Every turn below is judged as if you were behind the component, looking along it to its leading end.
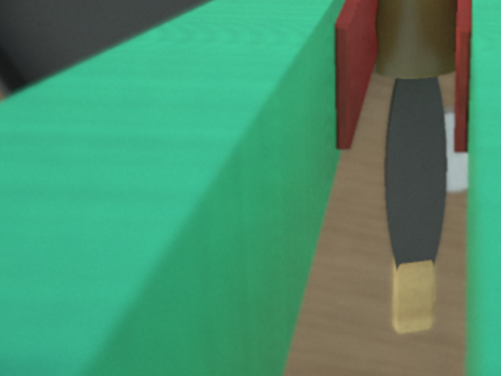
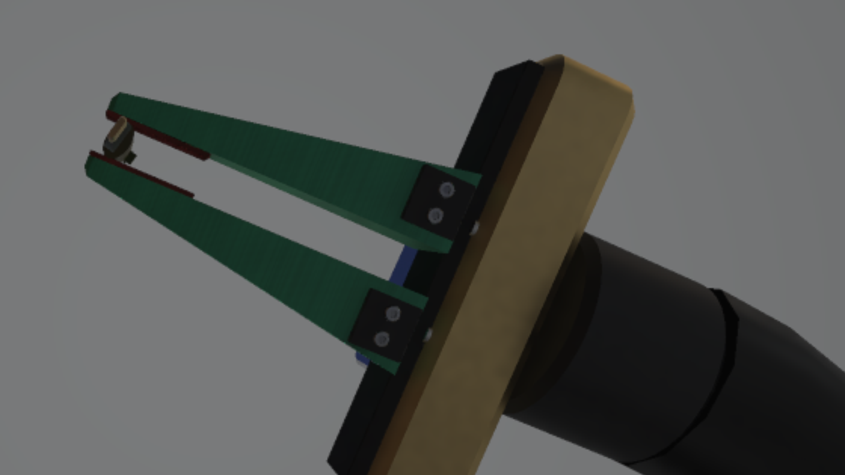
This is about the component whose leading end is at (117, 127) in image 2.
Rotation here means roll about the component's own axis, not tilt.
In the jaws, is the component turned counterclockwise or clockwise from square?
Counterclockwise

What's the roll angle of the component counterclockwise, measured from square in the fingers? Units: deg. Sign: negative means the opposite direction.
15

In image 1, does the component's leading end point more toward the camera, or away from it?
Away
